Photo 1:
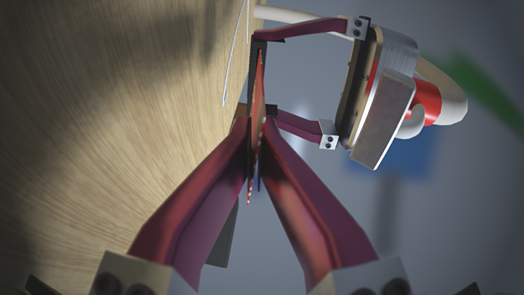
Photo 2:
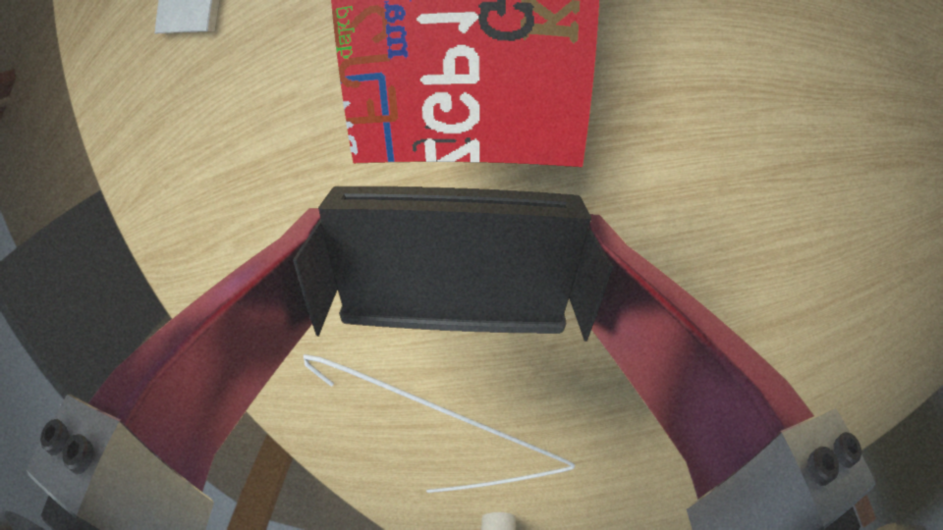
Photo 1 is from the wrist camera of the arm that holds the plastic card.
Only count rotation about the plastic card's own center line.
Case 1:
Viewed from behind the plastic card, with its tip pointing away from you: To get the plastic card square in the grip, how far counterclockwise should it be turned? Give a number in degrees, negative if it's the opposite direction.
7
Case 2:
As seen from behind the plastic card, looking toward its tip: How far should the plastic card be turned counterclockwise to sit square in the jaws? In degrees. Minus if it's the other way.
7
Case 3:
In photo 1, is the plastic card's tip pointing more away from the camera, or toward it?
Away
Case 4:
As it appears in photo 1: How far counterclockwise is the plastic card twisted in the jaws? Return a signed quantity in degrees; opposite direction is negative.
-7
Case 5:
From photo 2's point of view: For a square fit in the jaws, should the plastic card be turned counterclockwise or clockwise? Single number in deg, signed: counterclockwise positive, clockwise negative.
7
